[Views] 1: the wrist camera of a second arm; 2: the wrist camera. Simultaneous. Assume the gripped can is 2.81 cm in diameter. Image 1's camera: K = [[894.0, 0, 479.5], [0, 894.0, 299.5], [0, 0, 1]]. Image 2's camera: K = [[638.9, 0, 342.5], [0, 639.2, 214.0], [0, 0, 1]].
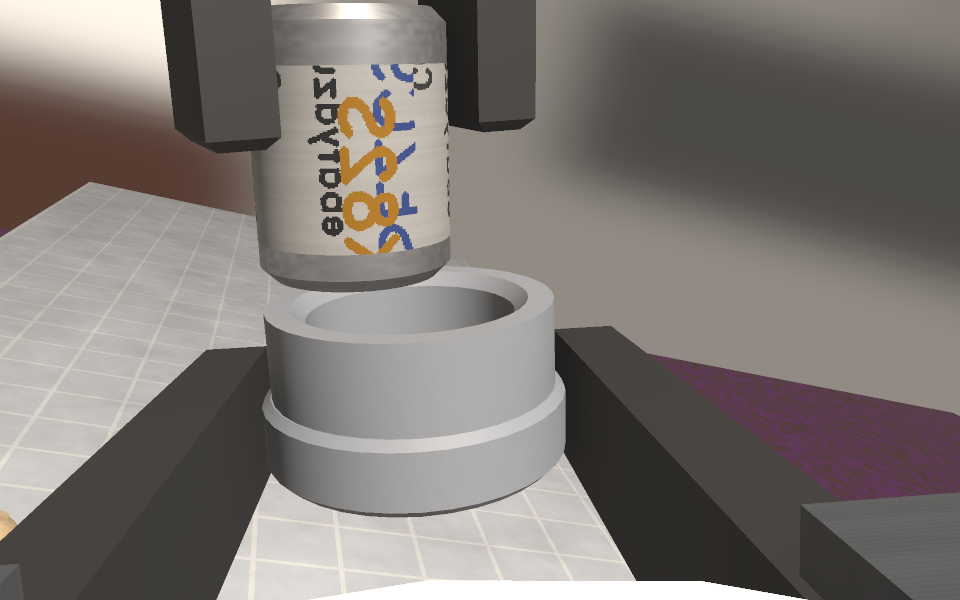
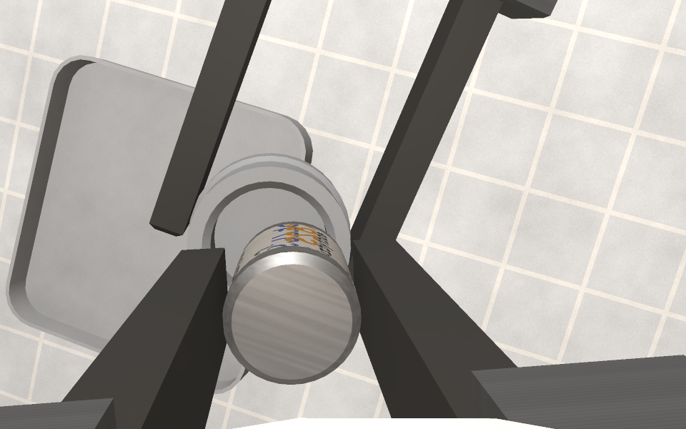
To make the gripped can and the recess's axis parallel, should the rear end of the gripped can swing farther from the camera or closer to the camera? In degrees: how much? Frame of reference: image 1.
0°
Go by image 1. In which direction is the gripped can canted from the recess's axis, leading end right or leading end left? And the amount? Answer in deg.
Left, 1°
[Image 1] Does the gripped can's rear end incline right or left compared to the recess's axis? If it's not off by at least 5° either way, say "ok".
ok
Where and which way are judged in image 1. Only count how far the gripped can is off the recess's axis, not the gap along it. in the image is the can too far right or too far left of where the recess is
too far left
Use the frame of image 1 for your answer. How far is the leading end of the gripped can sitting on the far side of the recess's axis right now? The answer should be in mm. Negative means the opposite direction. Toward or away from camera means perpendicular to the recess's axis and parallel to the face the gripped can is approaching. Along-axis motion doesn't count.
4
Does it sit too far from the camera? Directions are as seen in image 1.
Yes.
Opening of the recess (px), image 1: (410, 299)
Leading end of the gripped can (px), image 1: (357, 271)
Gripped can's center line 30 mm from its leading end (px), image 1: (347, 64)
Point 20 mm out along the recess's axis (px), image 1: (402, 163)
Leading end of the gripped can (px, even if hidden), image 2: (292, 273)
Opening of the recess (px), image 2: (269, 247)
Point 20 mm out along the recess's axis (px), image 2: (268, 267)
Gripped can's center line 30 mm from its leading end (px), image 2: (292, 310)
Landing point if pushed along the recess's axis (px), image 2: (292, 269)
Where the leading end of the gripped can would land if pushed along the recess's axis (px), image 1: (359, 295)
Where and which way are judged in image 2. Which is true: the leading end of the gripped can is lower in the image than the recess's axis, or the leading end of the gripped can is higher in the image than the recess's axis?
Lower
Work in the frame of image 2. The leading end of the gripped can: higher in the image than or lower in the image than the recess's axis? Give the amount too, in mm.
Lower, 6 mm
